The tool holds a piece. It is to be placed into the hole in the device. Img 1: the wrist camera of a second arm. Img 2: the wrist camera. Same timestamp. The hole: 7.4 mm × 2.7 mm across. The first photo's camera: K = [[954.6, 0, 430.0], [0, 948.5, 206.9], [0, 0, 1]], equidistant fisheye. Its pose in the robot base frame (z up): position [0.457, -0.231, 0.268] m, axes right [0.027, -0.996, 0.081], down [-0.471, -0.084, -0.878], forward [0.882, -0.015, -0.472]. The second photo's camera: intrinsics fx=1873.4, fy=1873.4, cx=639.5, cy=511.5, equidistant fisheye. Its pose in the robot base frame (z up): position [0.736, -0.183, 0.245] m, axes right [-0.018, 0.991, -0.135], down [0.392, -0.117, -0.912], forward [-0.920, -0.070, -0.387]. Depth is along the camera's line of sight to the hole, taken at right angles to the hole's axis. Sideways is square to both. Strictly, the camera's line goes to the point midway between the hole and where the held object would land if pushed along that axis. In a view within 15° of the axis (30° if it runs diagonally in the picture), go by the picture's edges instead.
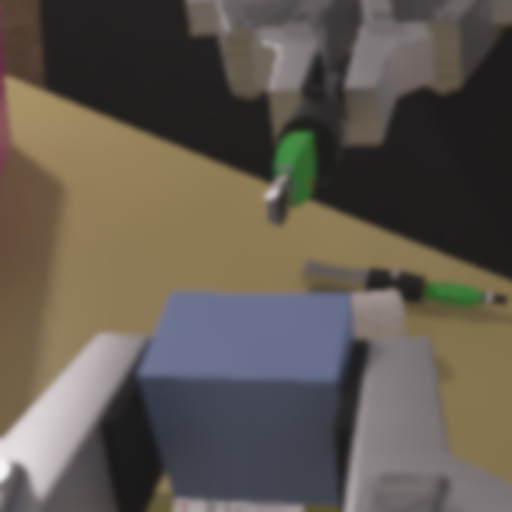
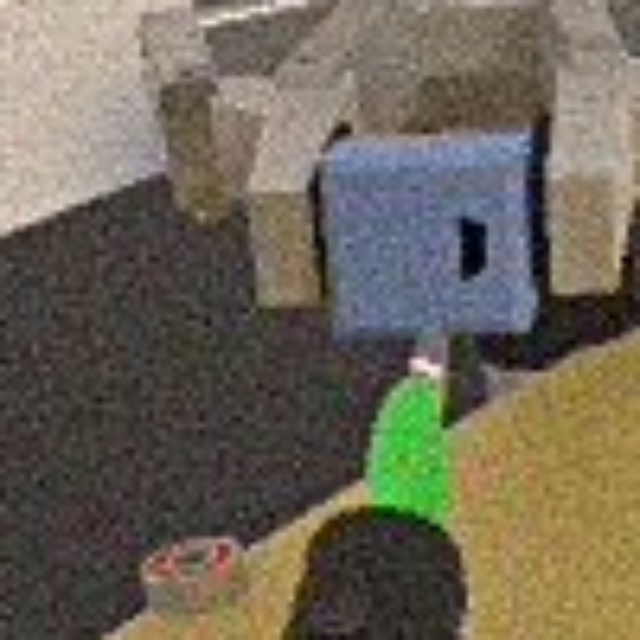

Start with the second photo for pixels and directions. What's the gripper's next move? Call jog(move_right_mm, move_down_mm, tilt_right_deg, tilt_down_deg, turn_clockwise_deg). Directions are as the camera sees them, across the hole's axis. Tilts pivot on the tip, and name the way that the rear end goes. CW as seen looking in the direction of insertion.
jog(-1.0, -2.0, -1, -13, -1)
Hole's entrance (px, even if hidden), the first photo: [229, 351]
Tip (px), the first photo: [272, 210]
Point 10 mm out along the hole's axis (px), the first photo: [244, 301]
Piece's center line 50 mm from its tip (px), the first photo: [318, 131]
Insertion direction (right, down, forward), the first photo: [-0.03, 0.53, -0.85]
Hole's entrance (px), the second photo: [472, 247]
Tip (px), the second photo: [437, 351]
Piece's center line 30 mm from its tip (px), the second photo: [394, 543]
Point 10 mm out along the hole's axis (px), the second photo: [461, 267]
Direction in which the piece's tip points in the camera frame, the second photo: [0.01, -0.54, 0.84]
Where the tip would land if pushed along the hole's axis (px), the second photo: [482, 265]
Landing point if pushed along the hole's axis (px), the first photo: [224, 363]
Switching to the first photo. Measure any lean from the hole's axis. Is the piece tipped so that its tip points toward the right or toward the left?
Its tip points toward the left.
